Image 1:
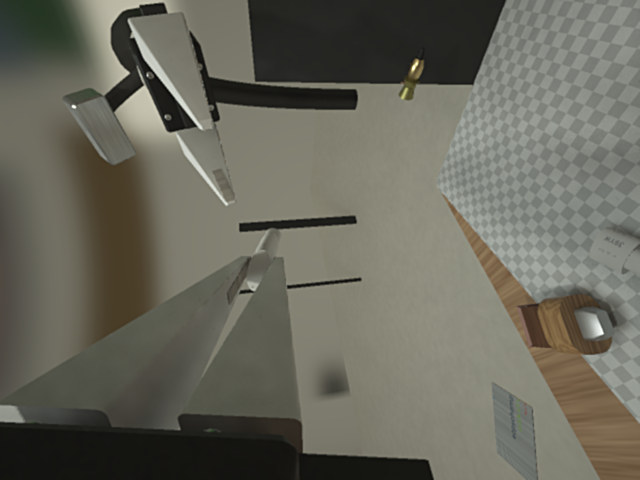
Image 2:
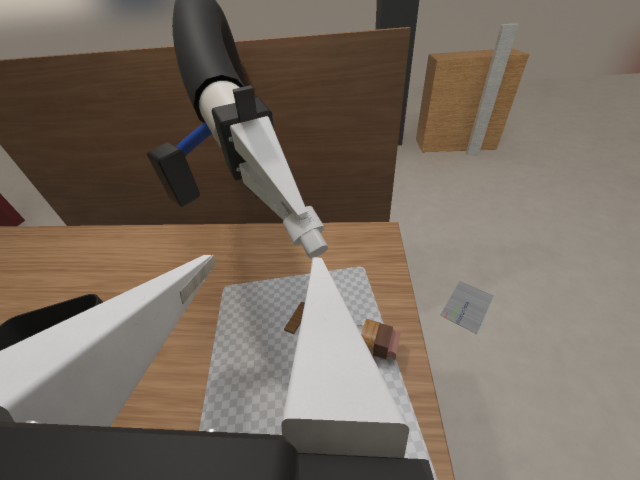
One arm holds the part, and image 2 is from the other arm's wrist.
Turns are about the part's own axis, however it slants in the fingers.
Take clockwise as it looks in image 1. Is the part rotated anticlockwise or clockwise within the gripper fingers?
Clockwise
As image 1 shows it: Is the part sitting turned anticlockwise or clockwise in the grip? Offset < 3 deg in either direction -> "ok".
Clockwise
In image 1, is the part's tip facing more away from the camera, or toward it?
Away
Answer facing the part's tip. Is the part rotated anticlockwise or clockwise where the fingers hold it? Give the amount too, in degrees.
Anticlockwise, 18 deg
